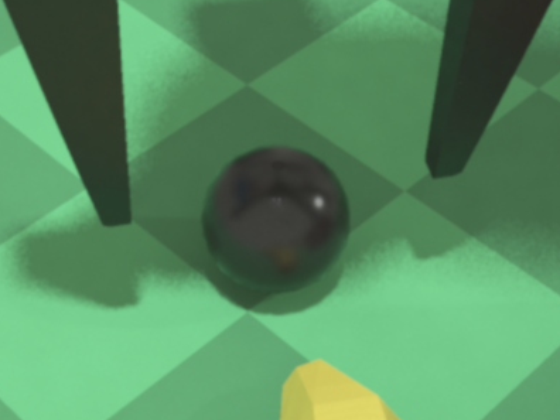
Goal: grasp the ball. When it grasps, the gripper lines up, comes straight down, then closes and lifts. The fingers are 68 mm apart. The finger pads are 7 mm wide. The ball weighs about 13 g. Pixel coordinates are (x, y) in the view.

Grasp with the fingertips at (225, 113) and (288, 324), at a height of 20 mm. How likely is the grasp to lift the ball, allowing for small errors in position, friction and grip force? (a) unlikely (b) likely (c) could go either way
b
